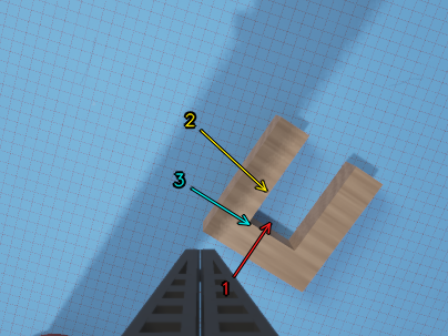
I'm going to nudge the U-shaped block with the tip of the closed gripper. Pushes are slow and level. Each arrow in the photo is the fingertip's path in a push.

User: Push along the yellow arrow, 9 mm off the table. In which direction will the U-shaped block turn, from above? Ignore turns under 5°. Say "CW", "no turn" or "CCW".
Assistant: no turn
